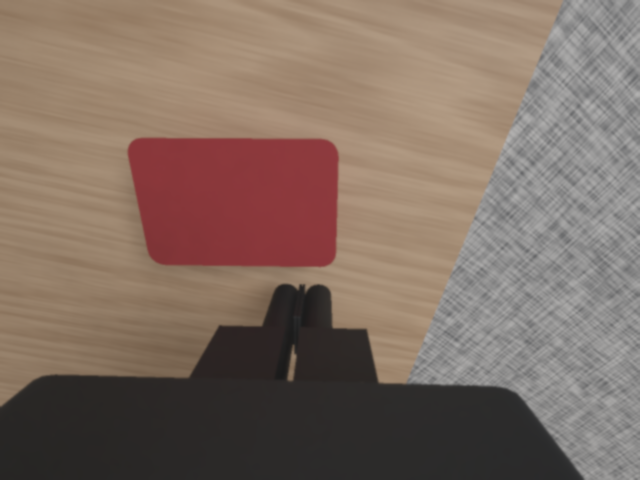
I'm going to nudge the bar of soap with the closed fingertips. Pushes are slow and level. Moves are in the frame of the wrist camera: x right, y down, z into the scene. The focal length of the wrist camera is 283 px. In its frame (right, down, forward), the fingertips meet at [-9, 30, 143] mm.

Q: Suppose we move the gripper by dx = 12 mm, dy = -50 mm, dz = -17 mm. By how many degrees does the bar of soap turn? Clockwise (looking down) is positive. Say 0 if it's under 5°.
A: -38

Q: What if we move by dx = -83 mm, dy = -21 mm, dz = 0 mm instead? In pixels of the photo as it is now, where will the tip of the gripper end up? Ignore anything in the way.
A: [137, 259]

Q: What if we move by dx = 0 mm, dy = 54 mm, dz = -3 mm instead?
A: [302, 412]
